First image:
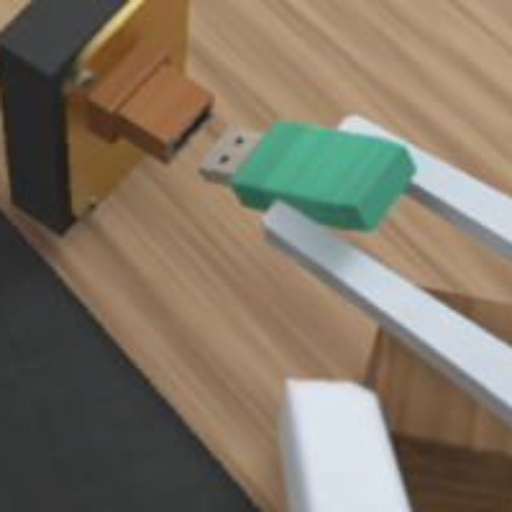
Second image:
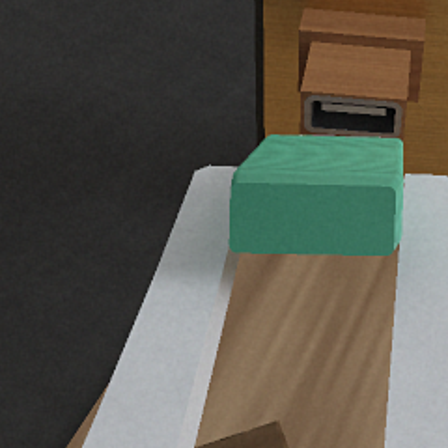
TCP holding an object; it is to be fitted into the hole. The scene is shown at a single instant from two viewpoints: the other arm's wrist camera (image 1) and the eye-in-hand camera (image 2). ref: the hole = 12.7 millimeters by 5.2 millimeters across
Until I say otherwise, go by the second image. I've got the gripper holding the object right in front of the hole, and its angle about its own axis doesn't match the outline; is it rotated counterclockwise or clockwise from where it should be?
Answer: It's rotated 3° counterclockwise from where it should be.

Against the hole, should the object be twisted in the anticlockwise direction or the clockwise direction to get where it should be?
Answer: clockwise

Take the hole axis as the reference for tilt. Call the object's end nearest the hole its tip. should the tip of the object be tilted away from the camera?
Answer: no

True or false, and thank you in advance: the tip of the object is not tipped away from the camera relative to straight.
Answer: False

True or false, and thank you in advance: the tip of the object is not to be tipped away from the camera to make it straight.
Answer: True

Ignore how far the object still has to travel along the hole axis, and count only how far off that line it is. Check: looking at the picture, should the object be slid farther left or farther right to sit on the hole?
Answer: Farther right
